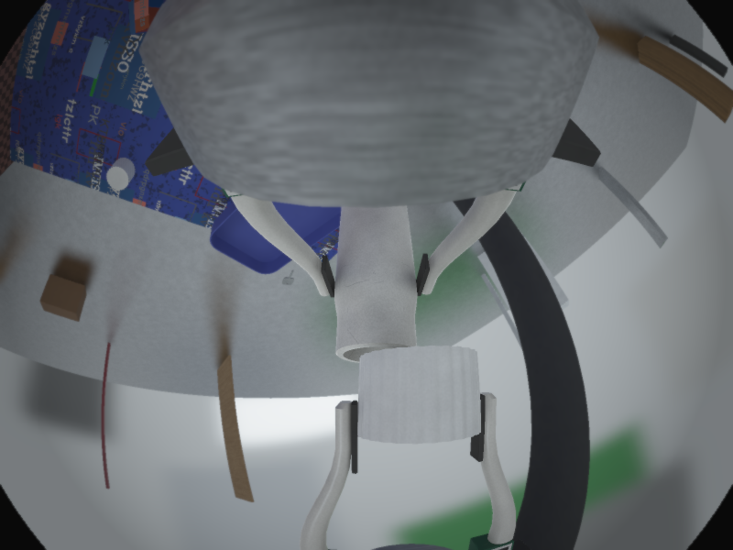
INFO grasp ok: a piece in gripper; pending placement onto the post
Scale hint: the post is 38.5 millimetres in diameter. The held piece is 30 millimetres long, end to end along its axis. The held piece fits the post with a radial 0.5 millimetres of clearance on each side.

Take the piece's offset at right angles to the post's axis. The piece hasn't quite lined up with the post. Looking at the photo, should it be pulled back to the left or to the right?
It should be pulled back to the left.
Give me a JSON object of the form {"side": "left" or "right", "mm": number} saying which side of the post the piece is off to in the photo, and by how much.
{"side": "right", "mm": 17.8}
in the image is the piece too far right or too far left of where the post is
too far right
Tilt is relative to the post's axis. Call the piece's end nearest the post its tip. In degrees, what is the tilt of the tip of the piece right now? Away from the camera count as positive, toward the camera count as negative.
-3.3°
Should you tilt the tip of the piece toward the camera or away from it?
away
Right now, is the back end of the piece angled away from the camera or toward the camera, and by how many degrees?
Away from the camera, 3.3 degrees
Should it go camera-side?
No.
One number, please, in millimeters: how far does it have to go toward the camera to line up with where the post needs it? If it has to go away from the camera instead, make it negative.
-21.3 mm
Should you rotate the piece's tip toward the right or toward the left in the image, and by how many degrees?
Toward the left, 1.8°
